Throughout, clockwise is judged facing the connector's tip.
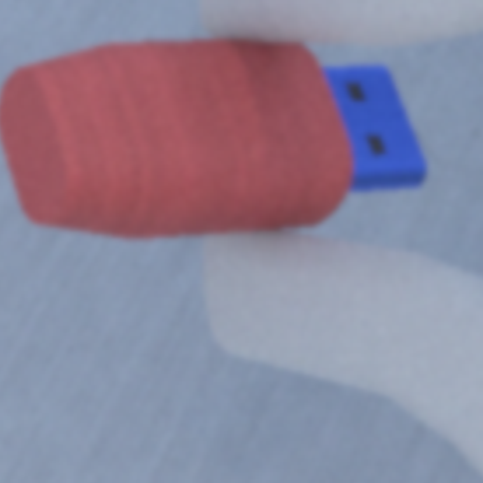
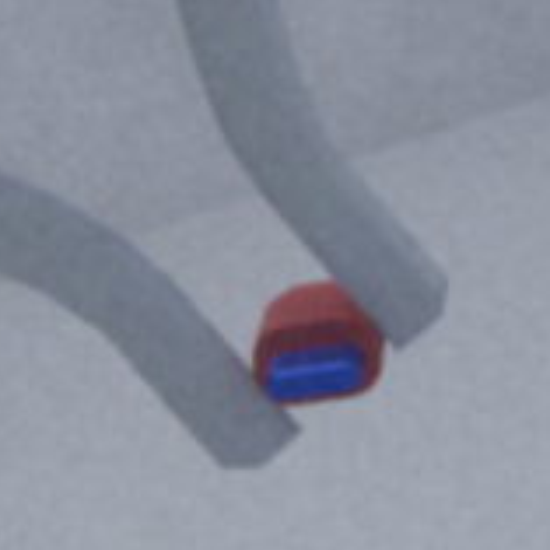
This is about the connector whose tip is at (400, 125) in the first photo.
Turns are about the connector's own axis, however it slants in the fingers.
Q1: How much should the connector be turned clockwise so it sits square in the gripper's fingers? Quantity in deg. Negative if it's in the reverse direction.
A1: -31.4
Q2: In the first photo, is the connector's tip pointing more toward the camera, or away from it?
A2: Away
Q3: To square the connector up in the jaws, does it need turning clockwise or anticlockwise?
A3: Anticlockwise
